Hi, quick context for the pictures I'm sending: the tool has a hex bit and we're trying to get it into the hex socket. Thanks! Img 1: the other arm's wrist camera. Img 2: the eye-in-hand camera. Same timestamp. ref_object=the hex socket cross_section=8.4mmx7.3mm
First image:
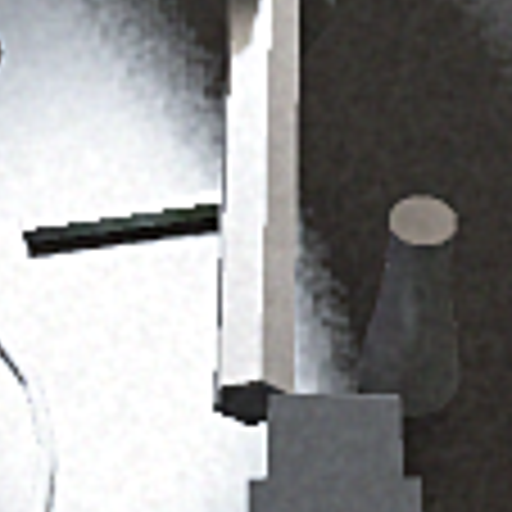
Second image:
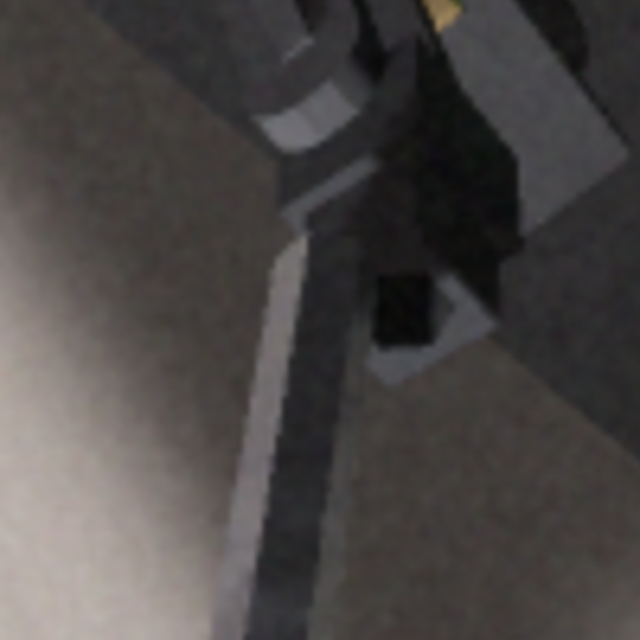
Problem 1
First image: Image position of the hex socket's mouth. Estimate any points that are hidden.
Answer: (334, 428)
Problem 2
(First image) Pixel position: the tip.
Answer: (252, 407)
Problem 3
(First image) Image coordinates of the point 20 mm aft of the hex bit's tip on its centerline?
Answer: (257, 234)
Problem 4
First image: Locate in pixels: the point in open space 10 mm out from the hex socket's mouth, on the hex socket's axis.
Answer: (335, 346)
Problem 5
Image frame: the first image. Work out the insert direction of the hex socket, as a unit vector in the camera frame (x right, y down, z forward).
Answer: [0.00, 0.85, -0.53]
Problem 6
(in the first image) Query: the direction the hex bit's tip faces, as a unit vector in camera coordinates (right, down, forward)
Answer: [0.00, 0.90, -0.44]
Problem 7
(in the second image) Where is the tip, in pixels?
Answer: (328, 265)
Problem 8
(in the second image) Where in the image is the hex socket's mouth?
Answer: (402, 311)
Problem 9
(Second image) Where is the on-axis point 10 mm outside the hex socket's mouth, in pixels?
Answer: (403, 393)
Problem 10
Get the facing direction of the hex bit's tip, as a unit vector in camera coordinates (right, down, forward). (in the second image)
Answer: [0.14, -0.77, 0.62]
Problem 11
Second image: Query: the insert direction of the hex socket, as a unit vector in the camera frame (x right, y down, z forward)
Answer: [0.06, -0.73, 0.68]
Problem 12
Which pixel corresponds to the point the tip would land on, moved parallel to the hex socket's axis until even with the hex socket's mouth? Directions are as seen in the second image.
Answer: (328, 256)
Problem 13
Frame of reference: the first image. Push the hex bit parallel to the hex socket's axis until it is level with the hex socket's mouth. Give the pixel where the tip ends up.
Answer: (252, 418)
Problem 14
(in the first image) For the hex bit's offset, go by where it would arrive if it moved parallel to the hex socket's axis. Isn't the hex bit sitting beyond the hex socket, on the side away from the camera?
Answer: No
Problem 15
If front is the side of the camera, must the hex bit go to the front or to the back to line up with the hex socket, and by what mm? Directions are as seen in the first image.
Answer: To the back, 1.2 mm.
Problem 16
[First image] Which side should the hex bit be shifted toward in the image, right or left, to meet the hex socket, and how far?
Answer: Right, 7.7 mm
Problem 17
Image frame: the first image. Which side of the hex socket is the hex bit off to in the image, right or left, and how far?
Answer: Left, 7.7 mm
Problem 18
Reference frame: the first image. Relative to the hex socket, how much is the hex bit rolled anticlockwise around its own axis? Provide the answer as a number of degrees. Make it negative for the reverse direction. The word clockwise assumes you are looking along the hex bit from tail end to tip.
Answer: -18
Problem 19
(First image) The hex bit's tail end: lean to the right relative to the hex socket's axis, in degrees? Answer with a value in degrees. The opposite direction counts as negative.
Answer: 0
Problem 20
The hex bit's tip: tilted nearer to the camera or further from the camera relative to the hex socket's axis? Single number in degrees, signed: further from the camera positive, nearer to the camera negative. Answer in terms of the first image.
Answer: 6
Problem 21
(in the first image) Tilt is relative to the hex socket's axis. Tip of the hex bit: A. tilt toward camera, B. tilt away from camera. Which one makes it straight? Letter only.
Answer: A
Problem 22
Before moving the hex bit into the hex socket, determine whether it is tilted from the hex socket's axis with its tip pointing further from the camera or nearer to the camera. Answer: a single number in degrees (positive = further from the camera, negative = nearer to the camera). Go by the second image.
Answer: -3
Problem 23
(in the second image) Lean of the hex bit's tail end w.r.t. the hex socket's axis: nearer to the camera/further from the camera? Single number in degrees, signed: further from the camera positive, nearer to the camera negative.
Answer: 3
